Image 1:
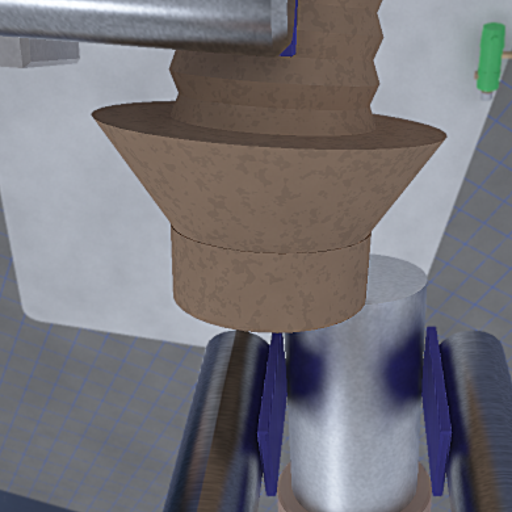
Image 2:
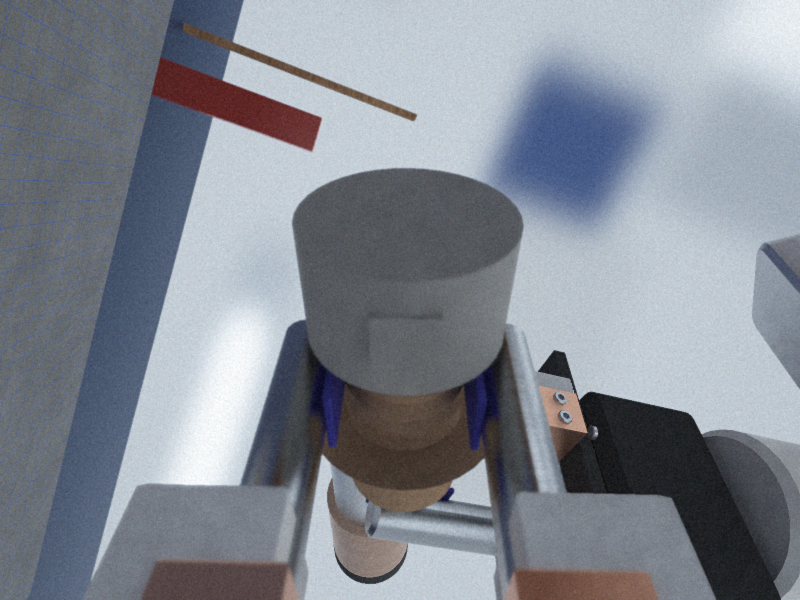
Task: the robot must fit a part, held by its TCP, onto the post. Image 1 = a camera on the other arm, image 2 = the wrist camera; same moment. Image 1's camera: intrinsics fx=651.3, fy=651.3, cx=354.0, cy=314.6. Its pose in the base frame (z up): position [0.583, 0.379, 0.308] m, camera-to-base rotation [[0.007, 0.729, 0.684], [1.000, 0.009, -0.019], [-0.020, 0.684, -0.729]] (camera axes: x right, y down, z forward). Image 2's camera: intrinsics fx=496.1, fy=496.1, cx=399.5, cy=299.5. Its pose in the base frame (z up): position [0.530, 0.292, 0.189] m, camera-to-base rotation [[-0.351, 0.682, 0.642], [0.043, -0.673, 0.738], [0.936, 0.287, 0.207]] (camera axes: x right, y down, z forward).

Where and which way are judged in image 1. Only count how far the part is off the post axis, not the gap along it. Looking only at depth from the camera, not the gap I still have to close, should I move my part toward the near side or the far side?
Toward the far side.

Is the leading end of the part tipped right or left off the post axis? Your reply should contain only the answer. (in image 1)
left

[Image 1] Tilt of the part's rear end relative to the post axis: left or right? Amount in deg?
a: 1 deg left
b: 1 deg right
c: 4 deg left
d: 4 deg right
d

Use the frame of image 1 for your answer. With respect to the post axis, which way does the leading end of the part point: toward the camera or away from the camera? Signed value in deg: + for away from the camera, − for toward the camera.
-1
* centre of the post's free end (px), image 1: (354, 276)
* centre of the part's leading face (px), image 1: (271, 294)
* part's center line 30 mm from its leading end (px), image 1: (276, 91)
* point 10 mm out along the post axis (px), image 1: (354, 219)
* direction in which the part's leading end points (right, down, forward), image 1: [-0.07, 0.92, 0.39]
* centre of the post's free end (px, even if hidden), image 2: (367, 424)
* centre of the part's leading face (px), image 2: (403, 462)
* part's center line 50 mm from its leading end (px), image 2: (405, 329)
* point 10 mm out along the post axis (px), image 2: (366, 404)
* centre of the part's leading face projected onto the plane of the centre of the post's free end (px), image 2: (402, 464)
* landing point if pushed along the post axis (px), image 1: (271, 301)
